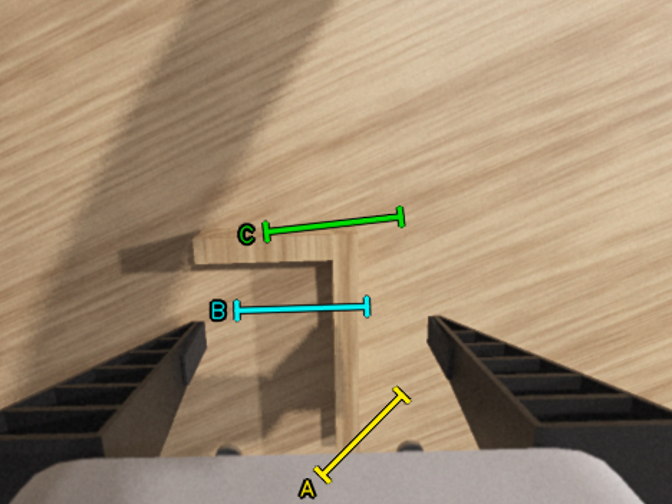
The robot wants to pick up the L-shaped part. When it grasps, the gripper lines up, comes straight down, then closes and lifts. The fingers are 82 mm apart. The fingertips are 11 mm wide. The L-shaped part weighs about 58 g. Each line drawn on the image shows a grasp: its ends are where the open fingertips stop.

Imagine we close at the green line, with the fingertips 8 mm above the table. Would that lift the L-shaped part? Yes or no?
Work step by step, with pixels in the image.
Open fingertips: [266, 231] and [400, 216]
Way in: a finger hits the L-shaped part at [261, 237].
Answer: No
